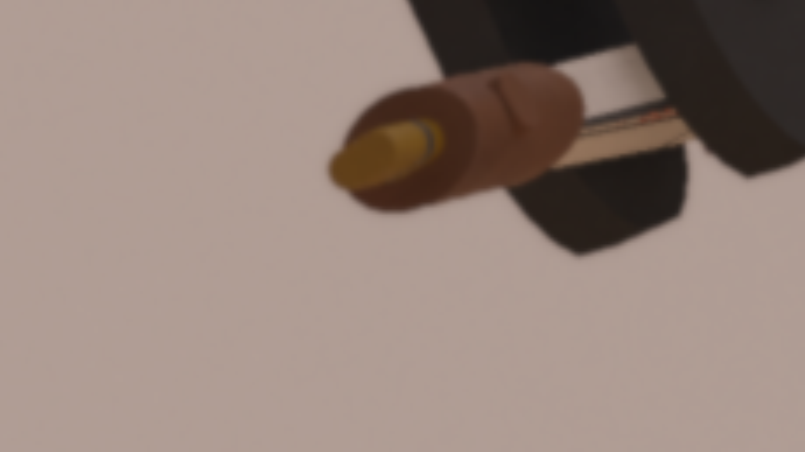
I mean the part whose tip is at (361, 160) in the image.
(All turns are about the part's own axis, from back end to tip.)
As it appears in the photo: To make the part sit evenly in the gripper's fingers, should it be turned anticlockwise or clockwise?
clockwise
